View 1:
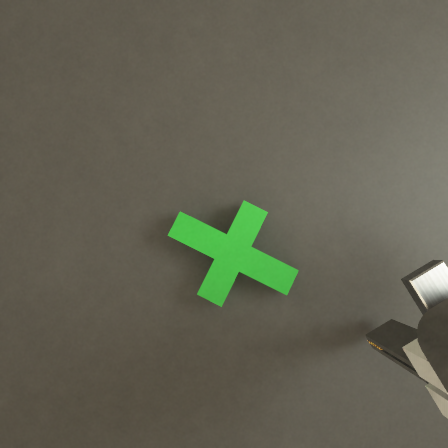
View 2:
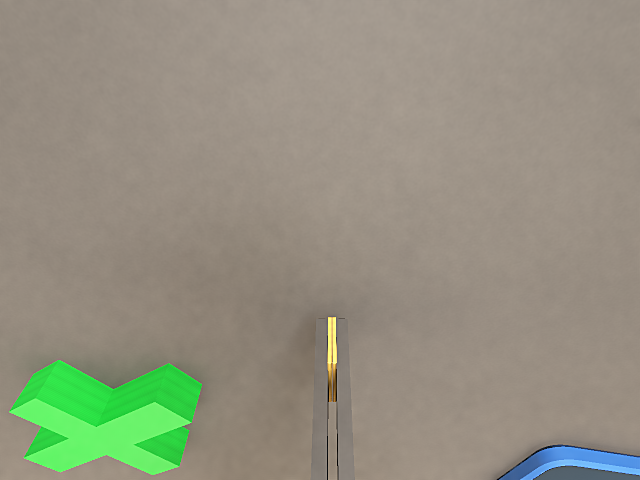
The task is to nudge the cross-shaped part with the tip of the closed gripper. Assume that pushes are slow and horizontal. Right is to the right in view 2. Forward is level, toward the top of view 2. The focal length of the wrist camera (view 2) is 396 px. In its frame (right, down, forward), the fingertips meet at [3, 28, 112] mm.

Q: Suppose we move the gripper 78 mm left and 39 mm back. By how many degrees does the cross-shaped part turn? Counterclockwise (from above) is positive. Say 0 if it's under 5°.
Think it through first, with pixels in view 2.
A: The push goes from [331, 337] to [105, 405].
In view 2, it goes mostly left.
The center of mass is at [109, 422].
The push's line passes above the center of mass.
Pushing left, above the center of mass, turns it counterclockwise.
Answer: 8
